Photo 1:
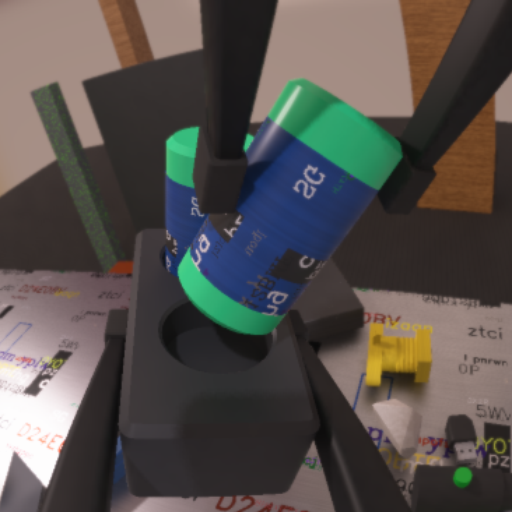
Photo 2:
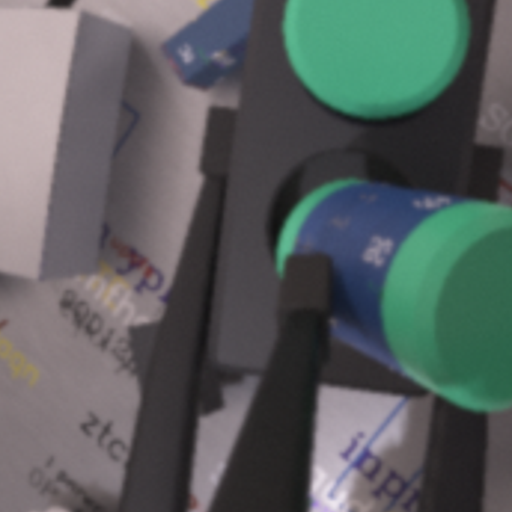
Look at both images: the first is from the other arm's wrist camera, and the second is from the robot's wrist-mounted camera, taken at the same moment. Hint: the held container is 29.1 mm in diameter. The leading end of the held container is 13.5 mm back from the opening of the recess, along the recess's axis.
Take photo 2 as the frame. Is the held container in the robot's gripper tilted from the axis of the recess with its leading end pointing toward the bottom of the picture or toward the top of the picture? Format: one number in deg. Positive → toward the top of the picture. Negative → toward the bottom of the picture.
1
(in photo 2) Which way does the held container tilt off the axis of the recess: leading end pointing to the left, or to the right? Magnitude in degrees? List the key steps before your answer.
Leading end at (346, 254)
50 mm back along its center line: (489, 306)
If it were straight, that would be at (337, 308)
The difference has a component of 154.0 px to the right
At about 7.13 px/mm, that's 154.0 / 7.13 = 21.6 mm
Its rear end leans asin(21.6 / 50) = 26° that way, so its leading end points to the left
Answer: 26° left
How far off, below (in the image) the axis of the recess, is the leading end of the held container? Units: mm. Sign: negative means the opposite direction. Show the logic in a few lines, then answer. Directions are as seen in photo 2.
Leading end at (346, 254), recess at (347, 229)
Gap along the axis ≈ 13.5 mm
Pushed straight in, it lands at (347, 244)
Its miss has a component of 15.8 px toward the bottom of the picture
Scale that way ≈ 4.84 px/mm
Offset = 15.8 / 4.84 = 3.3 mm
Answer: 3.3
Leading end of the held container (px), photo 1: (225, 299)
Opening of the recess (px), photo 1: (218, 329)
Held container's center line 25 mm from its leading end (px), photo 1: (278, 220)
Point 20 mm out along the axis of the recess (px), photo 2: (345, 242)
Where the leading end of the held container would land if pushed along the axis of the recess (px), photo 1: (220, 337)
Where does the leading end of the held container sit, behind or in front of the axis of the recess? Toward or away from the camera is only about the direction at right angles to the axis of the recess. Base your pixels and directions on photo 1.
In front
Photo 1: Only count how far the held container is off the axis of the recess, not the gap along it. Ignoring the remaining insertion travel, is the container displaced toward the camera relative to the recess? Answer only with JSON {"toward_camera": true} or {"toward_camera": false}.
{"toward_camera": true}
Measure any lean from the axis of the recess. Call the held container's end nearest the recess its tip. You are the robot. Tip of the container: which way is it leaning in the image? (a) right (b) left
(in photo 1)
b
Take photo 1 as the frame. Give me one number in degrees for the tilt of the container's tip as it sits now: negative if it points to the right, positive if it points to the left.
+25°
